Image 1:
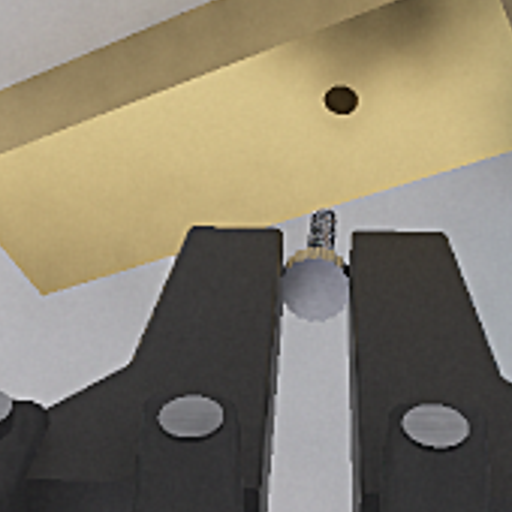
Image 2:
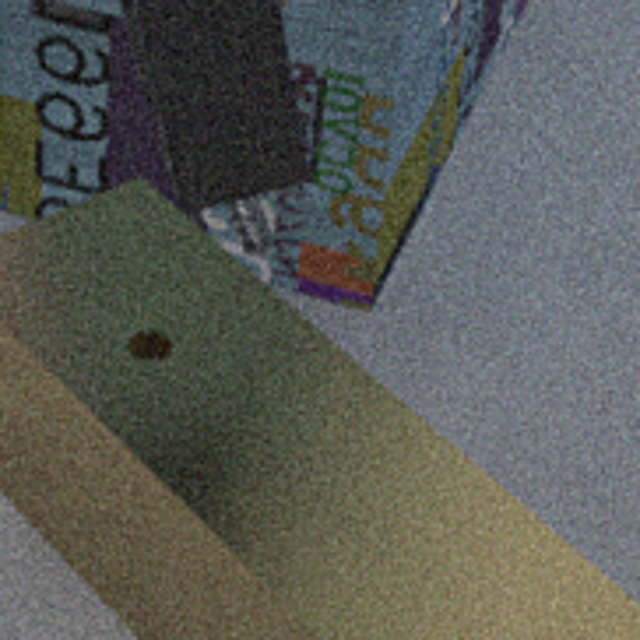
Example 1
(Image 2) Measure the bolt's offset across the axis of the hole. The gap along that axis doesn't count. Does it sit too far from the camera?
Yes.
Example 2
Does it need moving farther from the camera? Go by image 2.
No.
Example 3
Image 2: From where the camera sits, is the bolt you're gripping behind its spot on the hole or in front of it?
Behind
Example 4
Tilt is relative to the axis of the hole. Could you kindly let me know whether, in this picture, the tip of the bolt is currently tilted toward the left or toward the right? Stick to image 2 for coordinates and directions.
The tip is tilted toward the right.
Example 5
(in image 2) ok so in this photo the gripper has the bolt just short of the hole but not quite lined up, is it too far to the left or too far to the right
too far to the right
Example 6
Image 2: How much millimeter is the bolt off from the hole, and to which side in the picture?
9.2 mm to the right
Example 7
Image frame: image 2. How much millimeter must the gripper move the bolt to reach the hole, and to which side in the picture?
9.2 mm to the left
